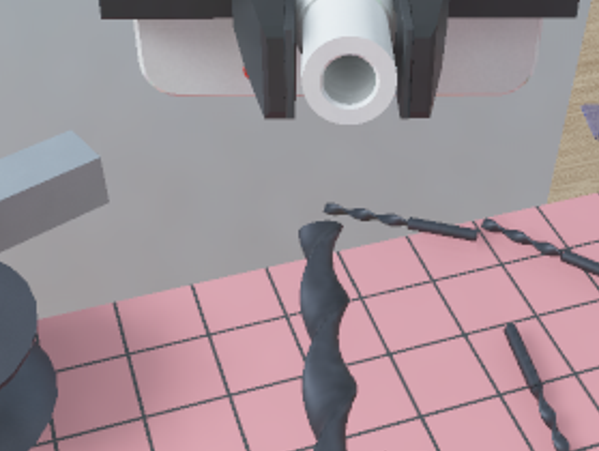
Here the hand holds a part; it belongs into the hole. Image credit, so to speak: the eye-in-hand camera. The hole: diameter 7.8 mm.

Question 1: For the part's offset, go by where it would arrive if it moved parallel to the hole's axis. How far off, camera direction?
6 mm too far from the camera.
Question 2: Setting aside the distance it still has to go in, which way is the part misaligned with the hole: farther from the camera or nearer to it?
Farther
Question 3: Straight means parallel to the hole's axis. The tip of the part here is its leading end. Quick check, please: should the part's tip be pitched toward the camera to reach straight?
No
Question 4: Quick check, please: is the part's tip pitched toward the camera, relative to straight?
Yes
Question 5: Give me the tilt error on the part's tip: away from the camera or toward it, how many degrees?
Toward the camera, 2°
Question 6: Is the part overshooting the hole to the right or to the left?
left
